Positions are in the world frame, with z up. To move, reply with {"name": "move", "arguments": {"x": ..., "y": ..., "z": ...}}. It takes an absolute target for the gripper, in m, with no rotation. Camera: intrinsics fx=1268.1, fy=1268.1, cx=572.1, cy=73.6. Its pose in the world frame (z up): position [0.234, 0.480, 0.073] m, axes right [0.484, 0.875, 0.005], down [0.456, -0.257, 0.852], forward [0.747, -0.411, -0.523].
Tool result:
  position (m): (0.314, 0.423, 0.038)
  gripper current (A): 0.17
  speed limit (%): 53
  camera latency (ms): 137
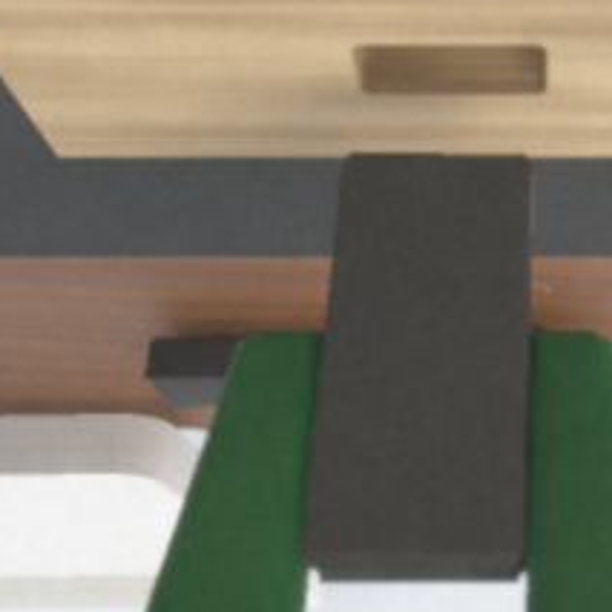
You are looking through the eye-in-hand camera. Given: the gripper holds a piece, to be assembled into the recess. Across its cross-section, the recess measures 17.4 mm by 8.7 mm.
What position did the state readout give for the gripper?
(0.314, 0.423, 0.038)
